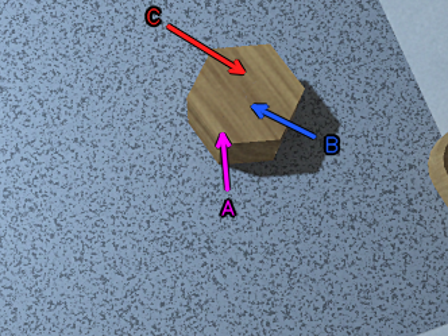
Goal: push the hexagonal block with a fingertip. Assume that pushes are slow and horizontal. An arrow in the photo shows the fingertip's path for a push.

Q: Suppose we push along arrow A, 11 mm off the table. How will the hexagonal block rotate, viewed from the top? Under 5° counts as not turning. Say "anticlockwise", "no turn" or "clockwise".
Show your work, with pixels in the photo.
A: The push goes from [227, 188] to [222, 134].
In the photo, it goes mostly up.
The center of mass is at [243, 106].
The push's line passes left of the center of mass.
Pushing up, left of the center of mass, turns it clockwise.
Answer: clockwise
